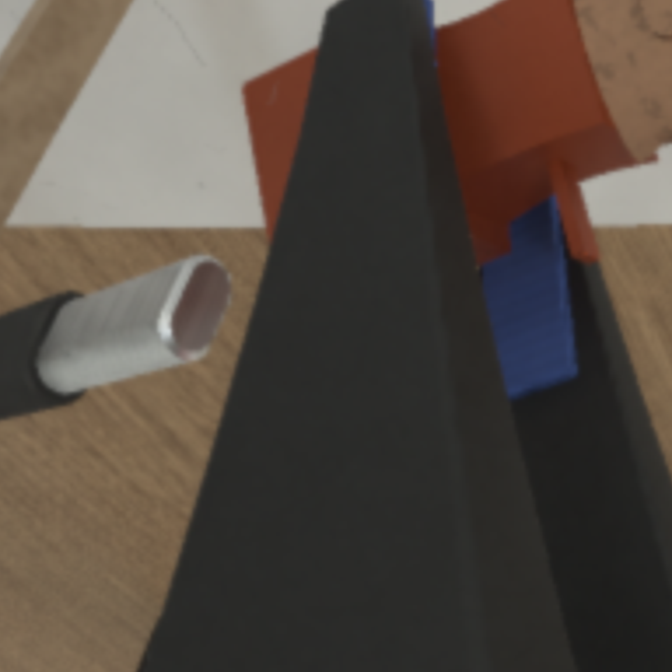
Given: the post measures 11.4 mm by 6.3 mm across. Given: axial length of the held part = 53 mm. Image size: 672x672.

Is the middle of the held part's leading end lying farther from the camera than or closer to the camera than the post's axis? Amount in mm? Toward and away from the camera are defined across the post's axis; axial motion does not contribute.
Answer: farther, 7.7 mm
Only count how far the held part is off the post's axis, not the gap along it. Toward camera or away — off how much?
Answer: 7.7 mm away from the camera.
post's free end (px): [201, 305]
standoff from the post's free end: 10.9 mm
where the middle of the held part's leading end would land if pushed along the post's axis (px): [237, 224]
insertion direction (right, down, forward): [-0.70, 0.30, 0.65]
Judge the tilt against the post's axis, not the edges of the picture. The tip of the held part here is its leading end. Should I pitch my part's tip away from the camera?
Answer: Yes.
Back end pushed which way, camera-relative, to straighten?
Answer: Toward the camera.
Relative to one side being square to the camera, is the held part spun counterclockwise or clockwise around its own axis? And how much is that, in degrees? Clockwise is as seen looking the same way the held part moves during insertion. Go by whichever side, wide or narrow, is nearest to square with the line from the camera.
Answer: clockwise, 26.6°
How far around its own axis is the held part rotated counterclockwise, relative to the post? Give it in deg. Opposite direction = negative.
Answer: +27.8
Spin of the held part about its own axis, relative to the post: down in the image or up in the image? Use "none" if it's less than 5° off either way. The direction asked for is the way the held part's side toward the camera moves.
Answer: down
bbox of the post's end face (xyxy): [170, 261, 230, 351]
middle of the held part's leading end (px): [303, 199]
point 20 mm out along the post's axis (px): [329, 265]
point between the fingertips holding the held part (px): [454, 80]
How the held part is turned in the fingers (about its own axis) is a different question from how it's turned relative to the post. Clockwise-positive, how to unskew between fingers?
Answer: +19.3°
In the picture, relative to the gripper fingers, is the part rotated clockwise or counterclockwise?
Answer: It's rotated counterclockwise.
